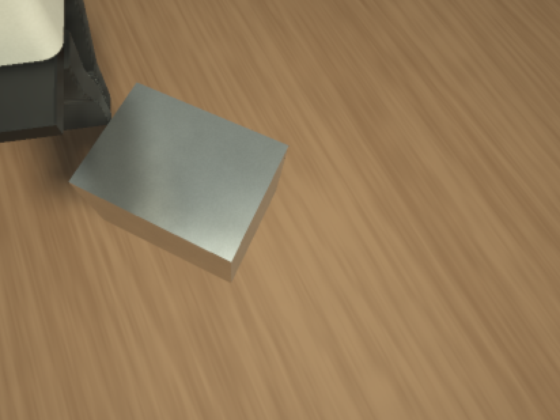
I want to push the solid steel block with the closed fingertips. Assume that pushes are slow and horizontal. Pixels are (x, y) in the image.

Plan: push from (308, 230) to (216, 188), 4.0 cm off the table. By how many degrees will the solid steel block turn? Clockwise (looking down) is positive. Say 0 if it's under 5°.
0

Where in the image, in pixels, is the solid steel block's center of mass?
(185, 186)
